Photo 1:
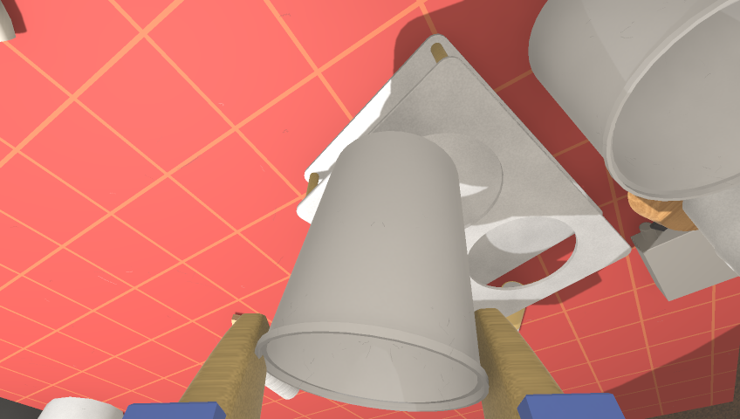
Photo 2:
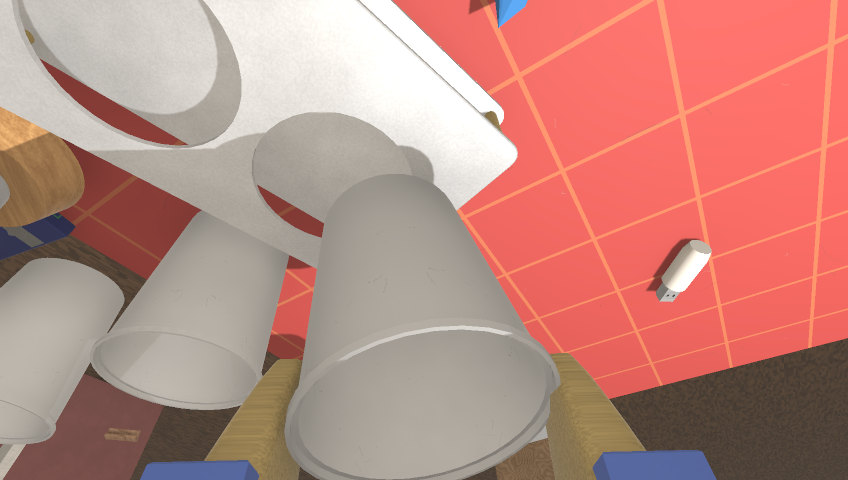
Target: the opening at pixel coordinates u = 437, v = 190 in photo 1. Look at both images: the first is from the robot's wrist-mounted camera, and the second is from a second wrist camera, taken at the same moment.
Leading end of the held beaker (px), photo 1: [394, 182]
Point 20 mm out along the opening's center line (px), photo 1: [445, 220]
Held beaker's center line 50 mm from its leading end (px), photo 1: [379, 295]
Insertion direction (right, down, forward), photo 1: [-0.02, -0.64, 0.76]
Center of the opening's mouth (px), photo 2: [334, 186]
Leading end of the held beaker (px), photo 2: [392, 235]
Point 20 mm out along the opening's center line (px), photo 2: [325, 222]
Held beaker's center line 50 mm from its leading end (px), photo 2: [412, 338]
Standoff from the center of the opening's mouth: 12 mm
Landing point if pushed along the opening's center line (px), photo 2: [393, 214]
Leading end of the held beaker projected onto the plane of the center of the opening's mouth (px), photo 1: [392, 165]
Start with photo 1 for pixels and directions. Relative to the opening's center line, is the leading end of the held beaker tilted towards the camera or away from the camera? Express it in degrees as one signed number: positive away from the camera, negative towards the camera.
-6.1
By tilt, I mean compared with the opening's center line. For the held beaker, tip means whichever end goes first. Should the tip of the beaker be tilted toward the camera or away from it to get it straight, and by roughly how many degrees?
Away from the camera, 6.1°
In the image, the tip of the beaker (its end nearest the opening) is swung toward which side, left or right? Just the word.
right
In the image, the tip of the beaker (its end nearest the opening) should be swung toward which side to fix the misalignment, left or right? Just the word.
left
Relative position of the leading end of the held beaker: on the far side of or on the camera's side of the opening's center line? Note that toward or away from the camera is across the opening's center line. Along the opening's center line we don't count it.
Camera's side
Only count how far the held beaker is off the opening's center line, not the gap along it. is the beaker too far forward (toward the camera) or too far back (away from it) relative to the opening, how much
too far forward, 18 mm
